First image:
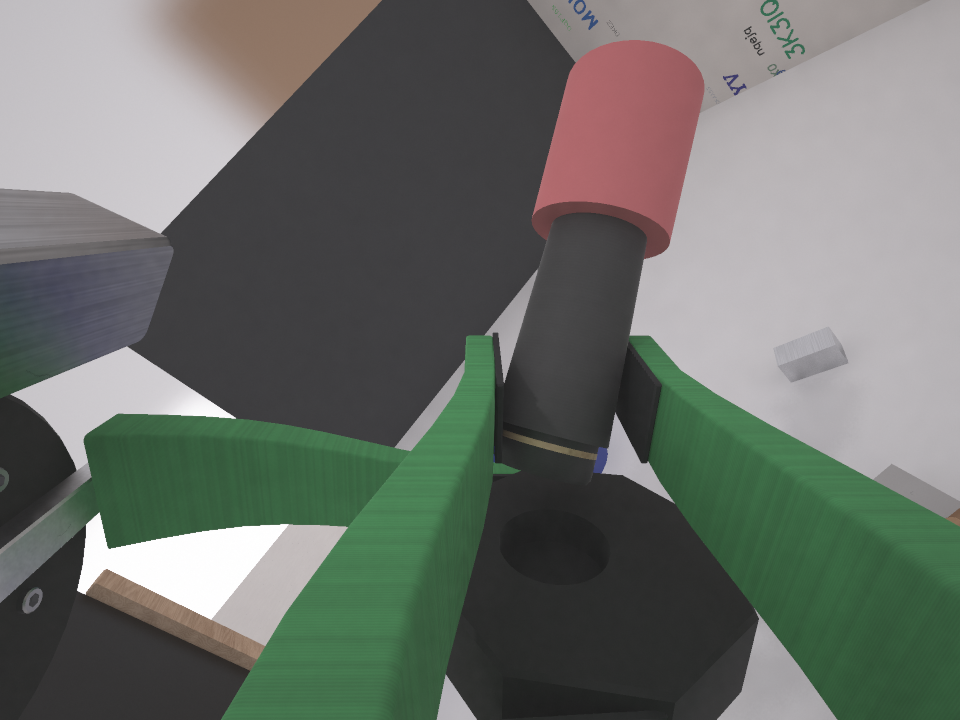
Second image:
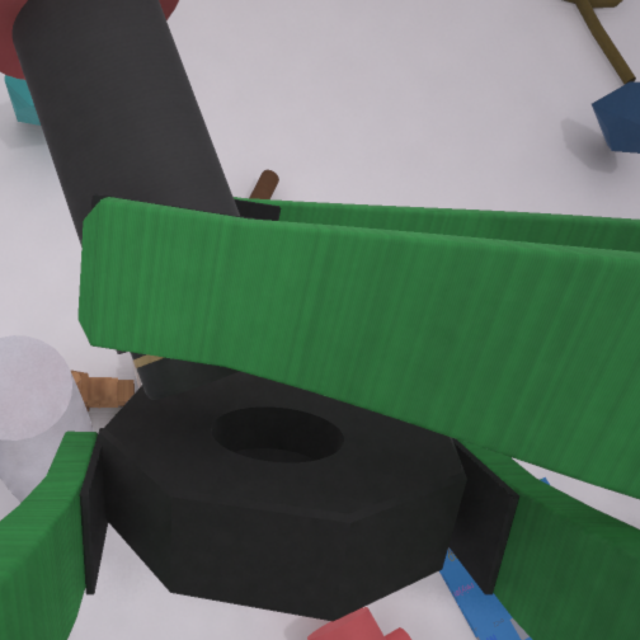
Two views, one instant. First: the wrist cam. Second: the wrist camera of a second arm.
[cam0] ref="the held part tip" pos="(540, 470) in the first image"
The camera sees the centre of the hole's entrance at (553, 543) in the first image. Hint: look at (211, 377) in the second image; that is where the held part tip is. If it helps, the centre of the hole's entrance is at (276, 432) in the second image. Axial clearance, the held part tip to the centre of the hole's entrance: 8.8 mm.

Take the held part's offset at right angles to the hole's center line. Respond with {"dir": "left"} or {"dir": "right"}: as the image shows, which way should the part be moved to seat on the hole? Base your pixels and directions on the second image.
{"dir": "right"}

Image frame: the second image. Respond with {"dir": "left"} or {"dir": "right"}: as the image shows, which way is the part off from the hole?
{"dir": "left"}
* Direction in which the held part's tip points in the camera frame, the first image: [-0.25, 0.96, -0.08]

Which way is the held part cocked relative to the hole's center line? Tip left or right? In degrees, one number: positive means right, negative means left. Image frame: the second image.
23
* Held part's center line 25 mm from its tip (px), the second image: (150, 205)
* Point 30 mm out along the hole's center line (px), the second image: (298, 221)
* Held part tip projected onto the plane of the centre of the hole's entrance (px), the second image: (209, 432)
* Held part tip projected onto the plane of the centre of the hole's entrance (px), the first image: (538, 508)

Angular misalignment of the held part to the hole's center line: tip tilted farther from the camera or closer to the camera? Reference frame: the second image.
Closer

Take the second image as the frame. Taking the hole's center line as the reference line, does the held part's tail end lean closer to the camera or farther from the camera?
Farther

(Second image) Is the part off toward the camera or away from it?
toward

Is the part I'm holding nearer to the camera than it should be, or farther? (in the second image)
It's nearer than it should be.
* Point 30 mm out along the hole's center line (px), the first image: (563, 390)
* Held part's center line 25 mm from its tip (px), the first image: (570, 349)
